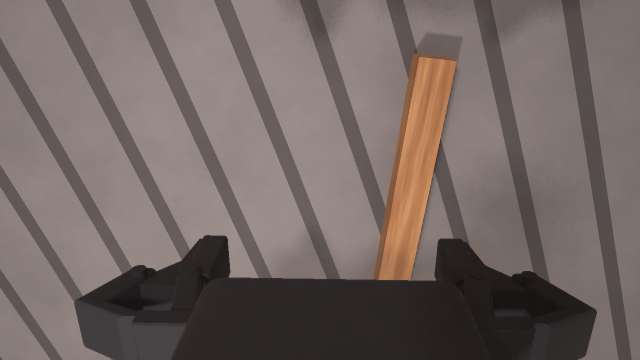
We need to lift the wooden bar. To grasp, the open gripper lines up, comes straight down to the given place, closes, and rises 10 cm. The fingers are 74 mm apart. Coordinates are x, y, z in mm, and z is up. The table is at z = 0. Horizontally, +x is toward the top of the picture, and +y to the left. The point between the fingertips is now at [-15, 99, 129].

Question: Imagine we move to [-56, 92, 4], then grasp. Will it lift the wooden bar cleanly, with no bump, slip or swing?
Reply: No.

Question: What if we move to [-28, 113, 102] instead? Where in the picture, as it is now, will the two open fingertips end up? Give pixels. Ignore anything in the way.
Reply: [212, 248] and [385, 251]

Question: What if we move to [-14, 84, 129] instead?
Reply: [270, 254] and [478, 257]

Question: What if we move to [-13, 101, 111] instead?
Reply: [233, 226] and [420, 229]

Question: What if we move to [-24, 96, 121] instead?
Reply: [243, 264] and [436, 267]
